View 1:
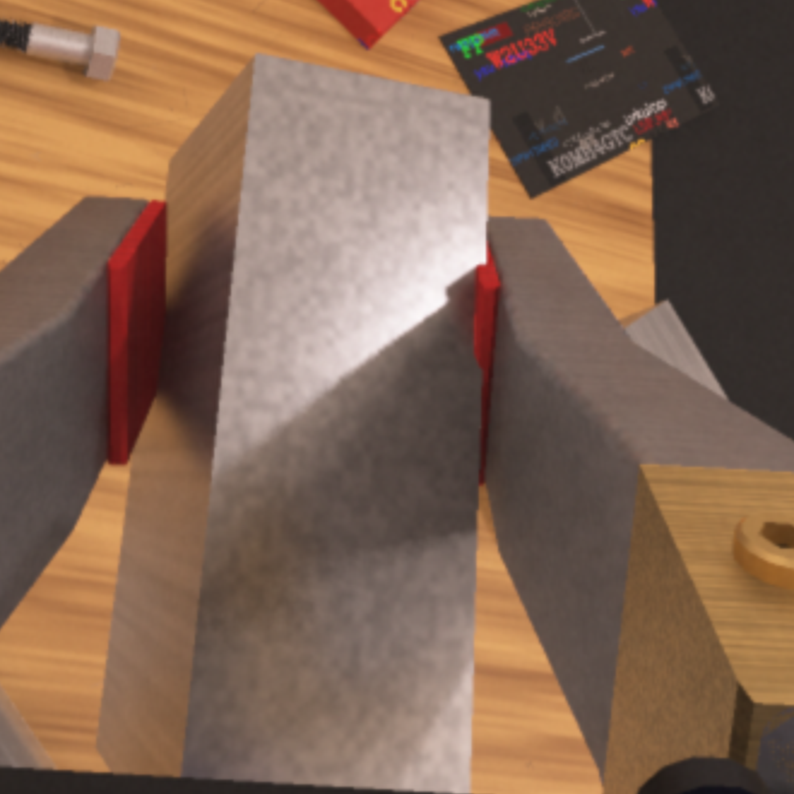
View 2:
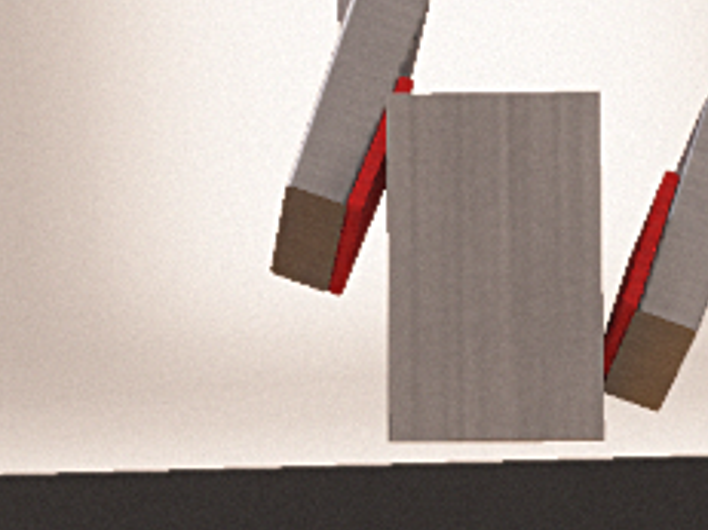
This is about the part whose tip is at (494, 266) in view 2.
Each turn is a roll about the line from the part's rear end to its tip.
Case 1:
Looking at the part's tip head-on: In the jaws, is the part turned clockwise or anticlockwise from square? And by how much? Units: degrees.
Anticlockwise, 20°
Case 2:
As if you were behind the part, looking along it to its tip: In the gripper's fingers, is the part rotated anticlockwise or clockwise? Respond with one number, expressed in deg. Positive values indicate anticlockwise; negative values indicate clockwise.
-20
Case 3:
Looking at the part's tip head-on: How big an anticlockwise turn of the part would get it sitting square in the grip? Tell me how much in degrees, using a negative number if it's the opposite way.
-20
